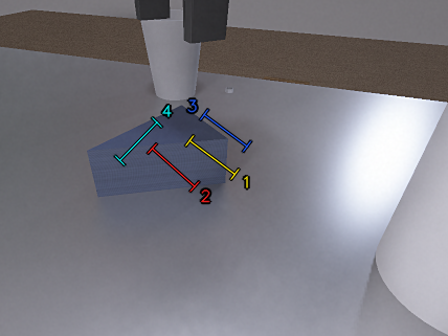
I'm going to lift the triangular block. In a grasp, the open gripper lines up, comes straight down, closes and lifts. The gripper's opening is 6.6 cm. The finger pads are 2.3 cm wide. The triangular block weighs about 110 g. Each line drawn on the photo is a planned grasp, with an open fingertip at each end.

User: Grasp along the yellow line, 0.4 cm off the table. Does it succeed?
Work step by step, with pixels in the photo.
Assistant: Open fingertips: [189, 140] and [234, 174]
Way in: a finger hits the triangular block at [177, 107].
Answer: No.
